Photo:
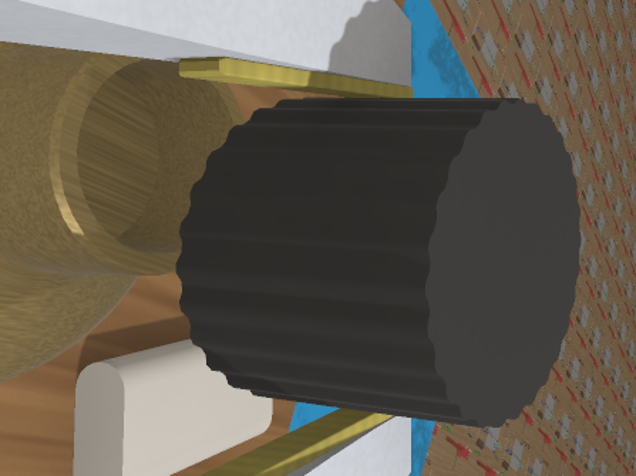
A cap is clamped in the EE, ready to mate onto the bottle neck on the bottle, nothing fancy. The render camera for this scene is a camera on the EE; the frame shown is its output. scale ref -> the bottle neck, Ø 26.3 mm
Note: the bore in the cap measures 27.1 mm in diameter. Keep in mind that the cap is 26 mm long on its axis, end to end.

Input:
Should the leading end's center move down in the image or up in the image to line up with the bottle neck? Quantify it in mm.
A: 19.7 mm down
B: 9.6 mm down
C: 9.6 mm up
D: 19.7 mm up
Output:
C
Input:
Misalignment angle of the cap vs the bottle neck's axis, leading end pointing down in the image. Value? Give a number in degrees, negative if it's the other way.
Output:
-2
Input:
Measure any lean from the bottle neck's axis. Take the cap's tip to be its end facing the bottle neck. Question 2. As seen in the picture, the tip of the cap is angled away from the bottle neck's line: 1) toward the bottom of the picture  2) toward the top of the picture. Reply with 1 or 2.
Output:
2
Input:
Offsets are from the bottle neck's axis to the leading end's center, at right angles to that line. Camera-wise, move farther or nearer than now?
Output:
Nearer
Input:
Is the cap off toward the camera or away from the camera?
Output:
away from the camera
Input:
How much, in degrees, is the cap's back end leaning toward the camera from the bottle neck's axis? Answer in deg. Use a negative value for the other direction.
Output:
6
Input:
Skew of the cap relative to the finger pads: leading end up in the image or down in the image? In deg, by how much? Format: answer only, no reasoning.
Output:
2° up
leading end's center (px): (306, 244)
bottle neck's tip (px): (167, 156)
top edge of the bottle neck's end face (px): (173, 43)
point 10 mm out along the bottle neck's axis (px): (247, 156)
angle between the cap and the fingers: 88°
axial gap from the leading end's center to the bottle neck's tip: 15.1 mm
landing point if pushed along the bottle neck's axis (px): (188, 242)
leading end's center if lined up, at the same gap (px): (289, 156)
